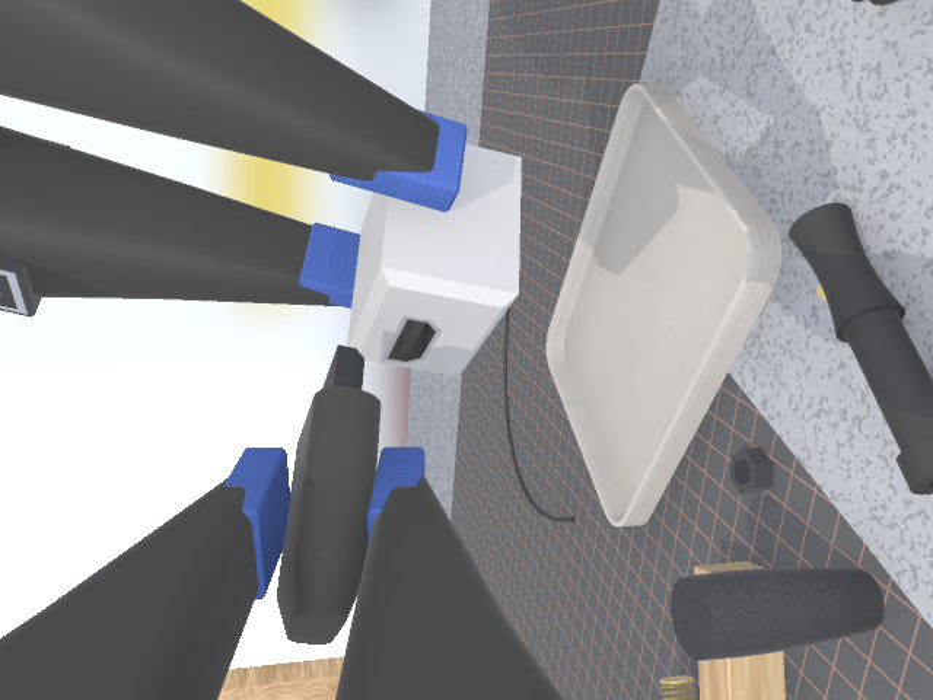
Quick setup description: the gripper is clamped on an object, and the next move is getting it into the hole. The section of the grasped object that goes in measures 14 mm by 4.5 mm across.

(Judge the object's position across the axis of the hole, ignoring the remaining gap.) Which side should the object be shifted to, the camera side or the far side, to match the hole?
The far side, 1 mm.

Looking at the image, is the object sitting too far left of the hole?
Yes

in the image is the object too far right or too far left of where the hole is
too far left

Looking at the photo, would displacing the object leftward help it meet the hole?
No

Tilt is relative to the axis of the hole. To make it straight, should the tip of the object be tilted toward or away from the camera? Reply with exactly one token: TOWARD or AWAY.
TOWARD

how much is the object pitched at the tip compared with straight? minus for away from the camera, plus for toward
-10°

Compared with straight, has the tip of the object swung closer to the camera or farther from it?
farther
